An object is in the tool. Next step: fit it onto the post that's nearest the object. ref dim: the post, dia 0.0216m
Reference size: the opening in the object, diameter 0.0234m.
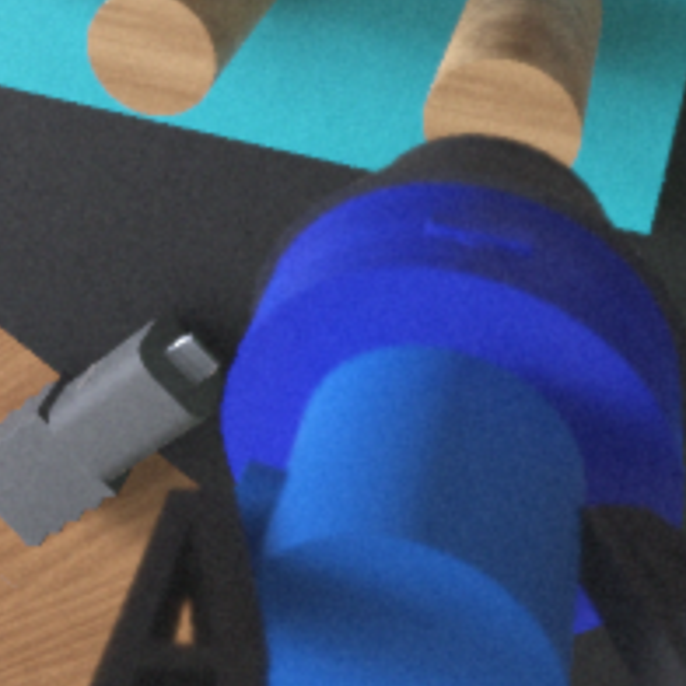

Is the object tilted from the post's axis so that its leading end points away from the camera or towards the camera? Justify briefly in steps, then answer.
If it were straight, the object would be seen about 32° from end-on
It's seen about 30° from end-on
Its tail end leans 32 - 30 = 2° towards the camera, so its leading end points away from the camera
Final answer: away

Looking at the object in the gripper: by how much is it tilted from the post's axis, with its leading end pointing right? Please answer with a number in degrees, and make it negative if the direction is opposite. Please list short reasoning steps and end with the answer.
Leading end at (483, 242)
50 mm back along its center line: (428, 510)
If it were straight, that would be at (407, 519)
The difference has a component of 17.5 px right
At about 11.76 px/mm, that's 17.5 / 11.76 = 1.5 mm
Its tail end leans asin(1.5 / 50) = 2° that way, so its leading end points left
Final answer: -2
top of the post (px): (500, 128)
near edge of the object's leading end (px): (513, 137)
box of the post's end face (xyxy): [422, 59, 581, 194]
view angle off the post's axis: 27°
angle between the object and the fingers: 23°
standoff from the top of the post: 31.9 mm
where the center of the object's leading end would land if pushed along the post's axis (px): (514, 129)
